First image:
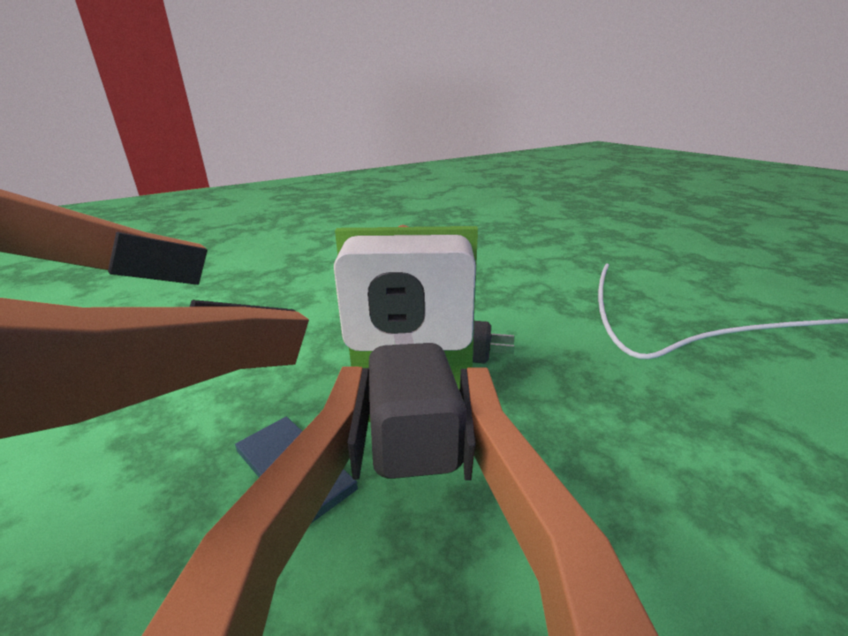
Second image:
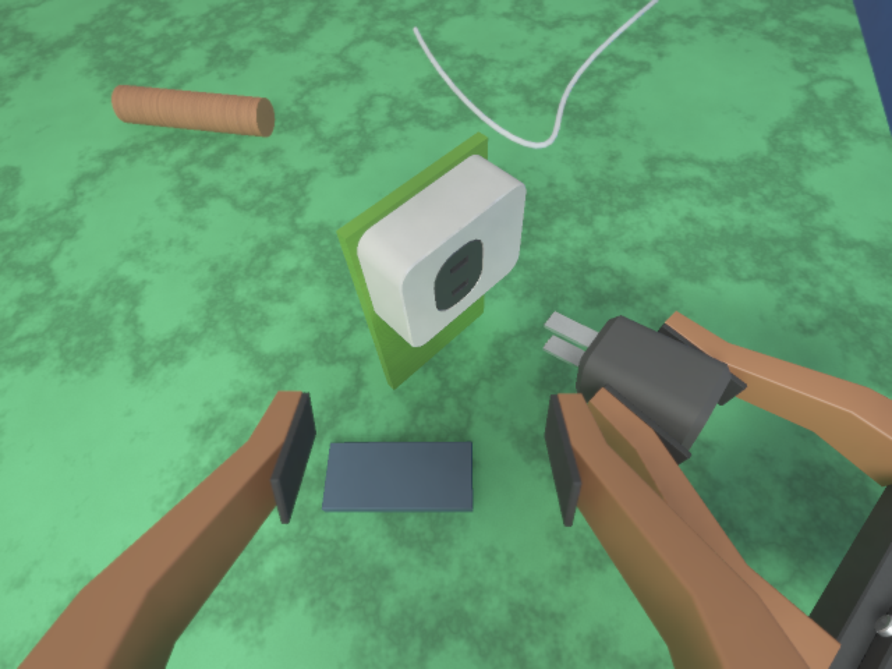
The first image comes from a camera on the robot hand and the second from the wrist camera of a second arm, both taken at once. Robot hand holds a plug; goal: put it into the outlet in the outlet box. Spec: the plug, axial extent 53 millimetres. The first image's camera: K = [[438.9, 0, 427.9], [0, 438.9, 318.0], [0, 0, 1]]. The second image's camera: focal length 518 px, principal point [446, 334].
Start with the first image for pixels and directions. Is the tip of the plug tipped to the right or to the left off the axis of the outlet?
left
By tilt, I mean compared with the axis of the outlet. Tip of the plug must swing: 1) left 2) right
2
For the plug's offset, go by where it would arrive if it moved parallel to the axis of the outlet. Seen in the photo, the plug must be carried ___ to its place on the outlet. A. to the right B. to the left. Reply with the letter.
B
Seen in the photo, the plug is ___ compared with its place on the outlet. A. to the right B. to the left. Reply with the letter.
A
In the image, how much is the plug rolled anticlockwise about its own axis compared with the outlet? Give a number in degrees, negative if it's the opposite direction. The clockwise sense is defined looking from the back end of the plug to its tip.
-1
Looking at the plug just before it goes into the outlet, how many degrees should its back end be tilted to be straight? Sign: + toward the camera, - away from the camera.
-8°
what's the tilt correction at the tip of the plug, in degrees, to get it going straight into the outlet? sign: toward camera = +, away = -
+8°
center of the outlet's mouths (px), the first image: [396, 304]
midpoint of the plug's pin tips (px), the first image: [402, 351]
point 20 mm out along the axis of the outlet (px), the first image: [393, 328]
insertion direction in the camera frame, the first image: [0.00, -0.48, 0.88]
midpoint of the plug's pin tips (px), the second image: [548, 330]
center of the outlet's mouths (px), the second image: [459, 276]
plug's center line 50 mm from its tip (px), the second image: [700, 408]
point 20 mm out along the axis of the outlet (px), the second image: [501, 310]
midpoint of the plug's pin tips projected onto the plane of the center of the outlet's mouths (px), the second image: [469, 269]
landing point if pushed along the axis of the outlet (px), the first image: [407, 305]
